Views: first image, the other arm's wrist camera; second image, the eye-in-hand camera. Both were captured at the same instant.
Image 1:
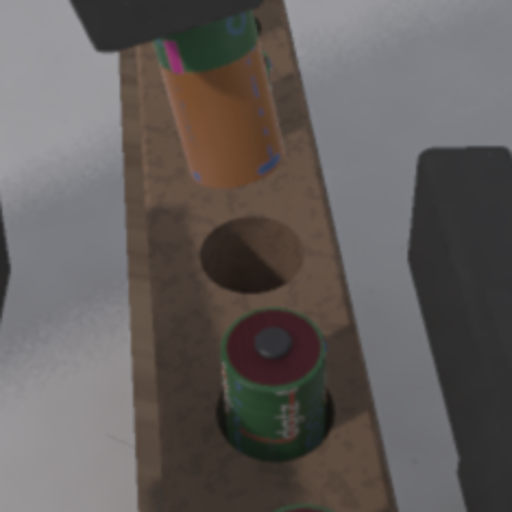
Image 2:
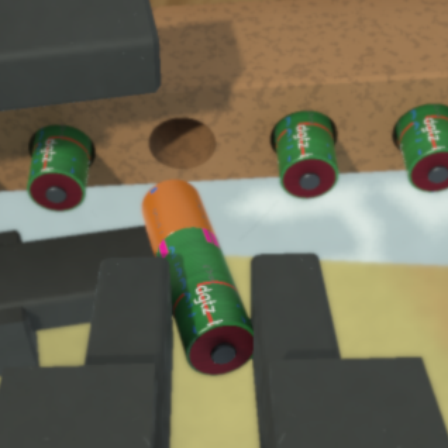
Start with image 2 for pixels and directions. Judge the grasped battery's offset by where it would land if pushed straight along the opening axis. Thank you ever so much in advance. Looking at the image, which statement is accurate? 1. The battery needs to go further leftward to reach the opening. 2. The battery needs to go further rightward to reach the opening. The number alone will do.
2
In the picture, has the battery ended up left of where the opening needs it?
Yes
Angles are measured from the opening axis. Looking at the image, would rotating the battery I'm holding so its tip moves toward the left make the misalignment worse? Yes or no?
Yes
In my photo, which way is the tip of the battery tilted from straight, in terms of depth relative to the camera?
Away from the camera
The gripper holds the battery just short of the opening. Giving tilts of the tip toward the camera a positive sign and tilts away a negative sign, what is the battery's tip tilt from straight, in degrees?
-10°
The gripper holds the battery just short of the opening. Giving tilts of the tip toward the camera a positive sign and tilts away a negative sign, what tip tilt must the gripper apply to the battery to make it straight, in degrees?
+10°
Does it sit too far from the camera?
No.
